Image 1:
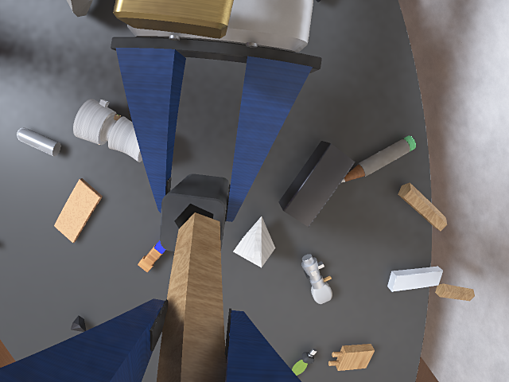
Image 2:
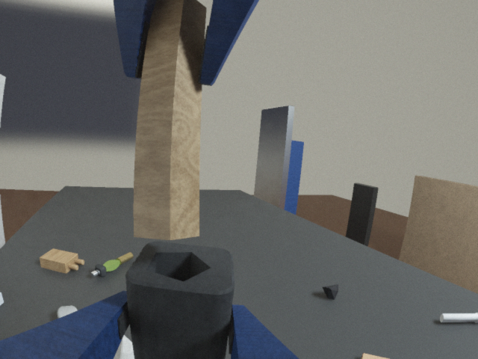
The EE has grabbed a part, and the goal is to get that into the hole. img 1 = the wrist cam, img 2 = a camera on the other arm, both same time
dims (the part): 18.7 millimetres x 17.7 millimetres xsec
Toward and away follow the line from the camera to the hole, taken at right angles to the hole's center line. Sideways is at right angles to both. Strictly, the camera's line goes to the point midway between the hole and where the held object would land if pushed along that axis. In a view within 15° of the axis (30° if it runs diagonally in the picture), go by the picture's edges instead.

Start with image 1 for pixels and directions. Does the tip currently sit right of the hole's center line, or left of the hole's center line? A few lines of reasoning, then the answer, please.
Tip at (200, 231), hole at (195, 223)
Gap along the axis ≈ 8.9 mm
Pushed straight in, it lands at (203, 224)
Its miss has a component of 7.8 px right
Scale that way ≈ 2.13 px/mm
Offset = 7.8 / 2.13 = 3.7 mm
Final answer: Right
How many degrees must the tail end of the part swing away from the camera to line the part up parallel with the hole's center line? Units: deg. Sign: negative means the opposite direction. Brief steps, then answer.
If it were straight, the part would be seen about 21° from end-on
It's seen about 34° from end-on
Its tail end leans 34 - 21 = 13° away from the camera, so its tip points toward the camera
Final answer: -13
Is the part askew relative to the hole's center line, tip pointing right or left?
Left
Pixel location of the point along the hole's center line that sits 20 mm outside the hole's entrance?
(188, 239)
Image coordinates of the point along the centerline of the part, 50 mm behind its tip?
(195, 322)
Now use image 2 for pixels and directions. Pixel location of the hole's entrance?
(177, 264)
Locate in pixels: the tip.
(165, 235)
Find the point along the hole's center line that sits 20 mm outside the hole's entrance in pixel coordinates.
(180, 199)
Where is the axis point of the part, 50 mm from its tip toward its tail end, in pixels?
(171, 72)
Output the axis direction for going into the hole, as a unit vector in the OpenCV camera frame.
[-0.11, 0.98, 0.16]
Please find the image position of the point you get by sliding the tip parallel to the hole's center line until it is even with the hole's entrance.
(165, 262)
